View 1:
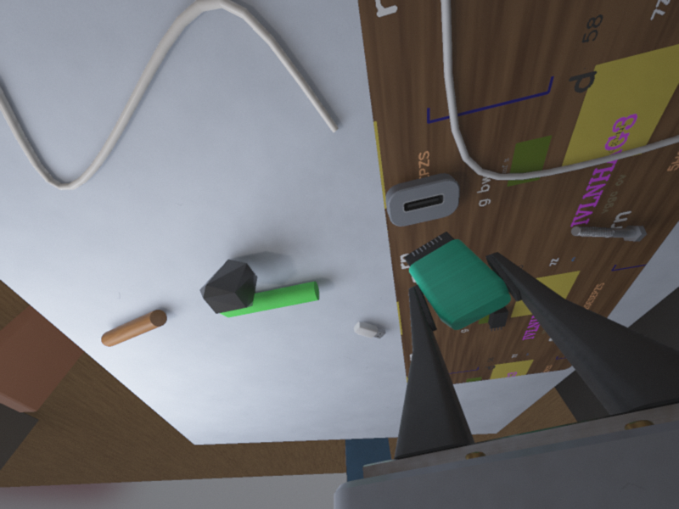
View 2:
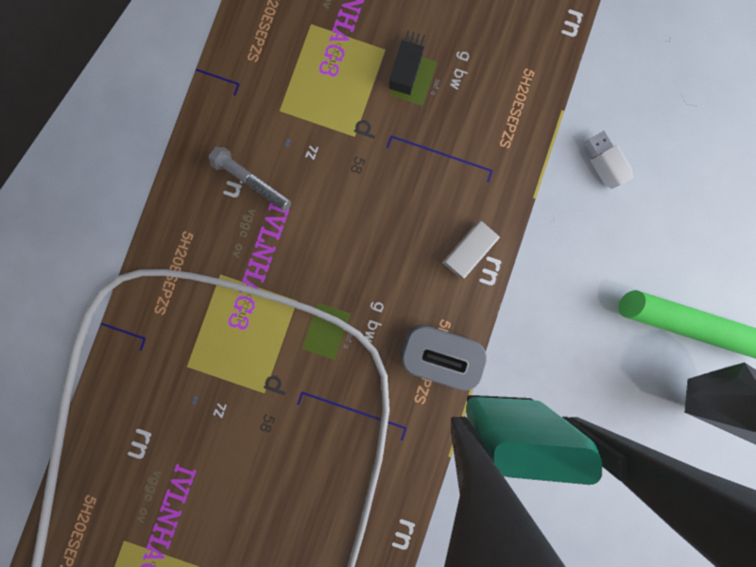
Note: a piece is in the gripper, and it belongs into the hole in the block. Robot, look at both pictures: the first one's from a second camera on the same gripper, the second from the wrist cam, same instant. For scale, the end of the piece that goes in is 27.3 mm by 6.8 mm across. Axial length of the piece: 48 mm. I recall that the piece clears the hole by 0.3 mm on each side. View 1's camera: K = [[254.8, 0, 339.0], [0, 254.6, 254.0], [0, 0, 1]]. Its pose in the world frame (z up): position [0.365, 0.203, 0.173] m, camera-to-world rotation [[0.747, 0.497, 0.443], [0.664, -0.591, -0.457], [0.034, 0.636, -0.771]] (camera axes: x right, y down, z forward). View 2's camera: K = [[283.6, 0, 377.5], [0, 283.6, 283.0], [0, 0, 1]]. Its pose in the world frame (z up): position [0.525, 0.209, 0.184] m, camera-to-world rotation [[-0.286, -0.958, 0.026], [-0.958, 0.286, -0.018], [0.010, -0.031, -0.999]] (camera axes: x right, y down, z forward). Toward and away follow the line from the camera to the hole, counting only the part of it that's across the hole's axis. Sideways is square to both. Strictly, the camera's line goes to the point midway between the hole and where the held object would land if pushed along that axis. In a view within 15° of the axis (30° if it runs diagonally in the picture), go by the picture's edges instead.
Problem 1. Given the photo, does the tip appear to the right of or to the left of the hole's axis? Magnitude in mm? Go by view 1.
left, 10.9 mm

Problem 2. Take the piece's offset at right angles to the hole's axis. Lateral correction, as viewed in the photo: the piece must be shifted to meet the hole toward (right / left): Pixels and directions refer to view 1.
Right

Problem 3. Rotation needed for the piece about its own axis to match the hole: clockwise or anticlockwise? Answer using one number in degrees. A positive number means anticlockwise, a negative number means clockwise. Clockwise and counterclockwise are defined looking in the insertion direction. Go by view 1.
-18

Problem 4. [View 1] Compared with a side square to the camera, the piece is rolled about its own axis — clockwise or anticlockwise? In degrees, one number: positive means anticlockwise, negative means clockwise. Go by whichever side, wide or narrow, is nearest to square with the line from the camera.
-9

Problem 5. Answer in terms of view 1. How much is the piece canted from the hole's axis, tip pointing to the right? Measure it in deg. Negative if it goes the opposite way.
-10

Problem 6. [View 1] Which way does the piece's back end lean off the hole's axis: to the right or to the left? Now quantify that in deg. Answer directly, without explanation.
right, 10°
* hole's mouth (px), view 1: (423, 203)
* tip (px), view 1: (426, 247)
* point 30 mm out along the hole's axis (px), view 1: (437, 226)
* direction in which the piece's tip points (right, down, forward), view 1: [-0.21, -0.59, 0.78]
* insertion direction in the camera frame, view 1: [-0.03, -0.64, 0.77]
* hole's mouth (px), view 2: (444, 361)
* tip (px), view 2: (499, 404)
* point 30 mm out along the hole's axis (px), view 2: (459, 375)
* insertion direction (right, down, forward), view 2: [-0.01, 0.03, 1.00]
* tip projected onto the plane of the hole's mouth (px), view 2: (463, 371)
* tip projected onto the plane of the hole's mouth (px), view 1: (405, 204)

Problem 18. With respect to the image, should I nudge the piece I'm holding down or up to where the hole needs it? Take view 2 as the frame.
up
